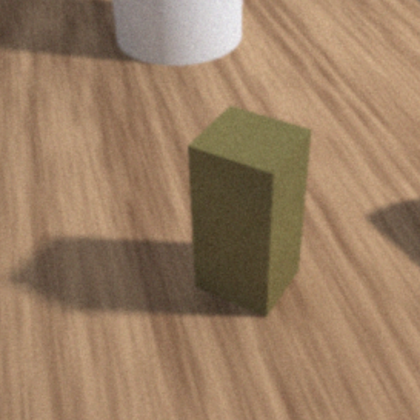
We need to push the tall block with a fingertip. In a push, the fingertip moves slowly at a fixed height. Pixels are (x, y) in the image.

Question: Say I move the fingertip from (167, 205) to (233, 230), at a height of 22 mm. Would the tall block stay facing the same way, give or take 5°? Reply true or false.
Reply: true
